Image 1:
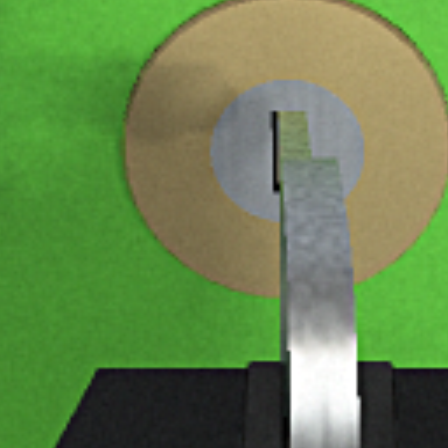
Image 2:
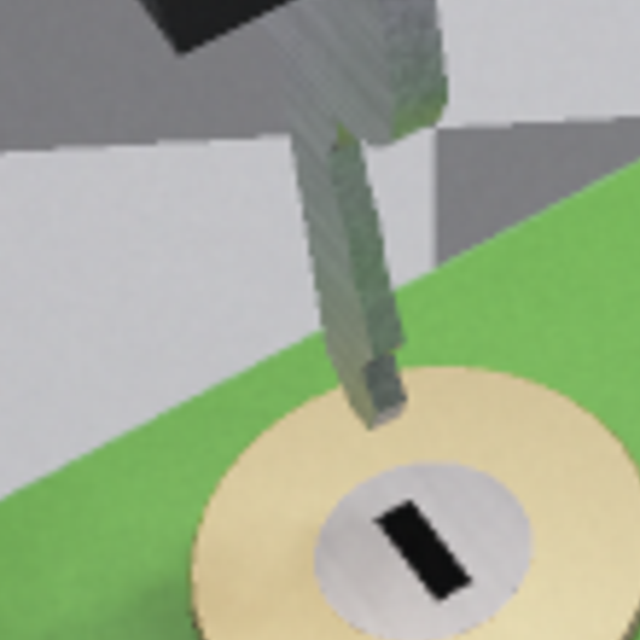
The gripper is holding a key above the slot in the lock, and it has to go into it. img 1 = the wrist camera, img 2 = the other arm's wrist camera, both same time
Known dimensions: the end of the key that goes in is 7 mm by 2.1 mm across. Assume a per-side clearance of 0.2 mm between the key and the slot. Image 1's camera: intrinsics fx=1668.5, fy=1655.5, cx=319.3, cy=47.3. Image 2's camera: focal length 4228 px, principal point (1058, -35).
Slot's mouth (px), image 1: (287, 151)
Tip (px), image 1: (291, 141)
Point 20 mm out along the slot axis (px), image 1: (287, 250)
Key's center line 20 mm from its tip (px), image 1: (299, 240)
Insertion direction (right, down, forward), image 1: [-0.02, -0.30, 0.95]
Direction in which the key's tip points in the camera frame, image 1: [-0.04, -0.28, 0.96]
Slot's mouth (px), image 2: (423, 550)
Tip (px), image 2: (376, 412)
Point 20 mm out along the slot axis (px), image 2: (387, 347)
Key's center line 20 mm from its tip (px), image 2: (340, 187)
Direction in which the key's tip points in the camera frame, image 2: [-0.02, 0.70, 0.71]
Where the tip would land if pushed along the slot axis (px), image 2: (392, 500)
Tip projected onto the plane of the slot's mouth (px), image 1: (291, 104)

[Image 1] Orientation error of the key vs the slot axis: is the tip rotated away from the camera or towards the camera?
Away

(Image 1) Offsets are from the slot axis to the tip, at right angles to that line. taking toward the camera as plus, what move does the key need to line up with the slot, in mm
-4.3 mm

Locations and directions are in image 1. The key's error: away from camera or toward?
Toward the camera.

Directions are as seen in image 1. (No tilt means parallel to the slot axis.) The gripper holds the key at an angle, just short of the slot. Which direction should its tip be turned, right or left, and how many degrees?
Right, 2 degrees

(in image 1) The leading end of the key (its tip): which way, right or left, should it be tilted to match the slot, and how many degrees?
Right, 2°

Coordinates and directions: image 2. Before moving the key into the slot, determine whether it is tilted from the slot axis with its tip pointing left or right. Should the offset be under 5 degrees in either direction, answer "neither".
neither

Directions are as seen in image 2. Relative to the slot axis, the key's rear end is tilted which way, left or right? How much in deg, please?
1 degree right
